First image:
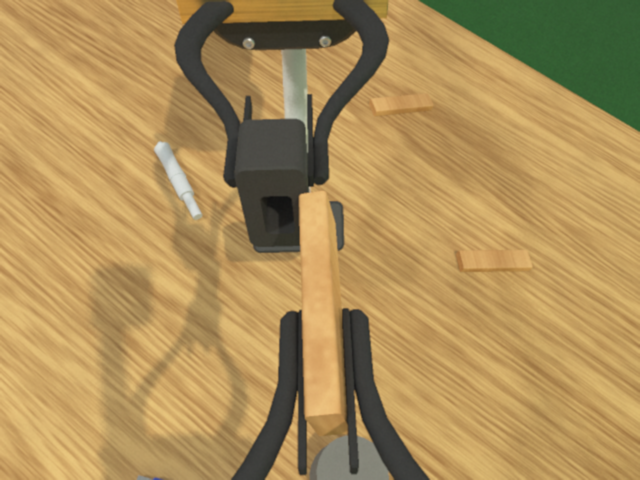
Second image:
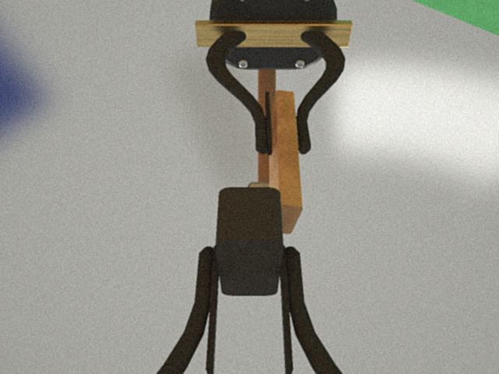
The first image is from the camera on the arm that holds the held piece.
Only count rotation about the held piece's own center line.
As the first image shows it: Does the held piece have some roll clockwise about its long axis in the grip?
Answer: no

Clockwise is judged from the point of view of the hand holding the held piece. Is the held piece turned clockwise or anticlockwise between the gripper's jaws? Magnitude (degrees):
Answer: 9.8° anticlockwise

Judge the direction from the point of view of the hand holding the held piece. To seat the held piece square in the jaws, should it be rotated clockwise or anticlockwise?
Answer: clockwise
